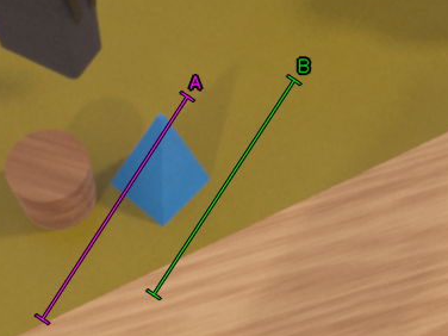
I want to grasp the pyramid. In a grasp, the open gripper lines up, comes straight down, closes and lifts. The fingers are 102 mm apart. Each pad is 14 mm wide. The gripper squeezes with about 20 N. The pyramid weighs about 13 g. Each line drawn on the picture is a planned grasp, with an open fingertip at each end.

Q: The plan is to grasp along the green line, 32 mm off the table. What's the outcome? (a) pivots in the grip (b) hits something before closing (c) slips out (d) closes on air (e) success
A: d
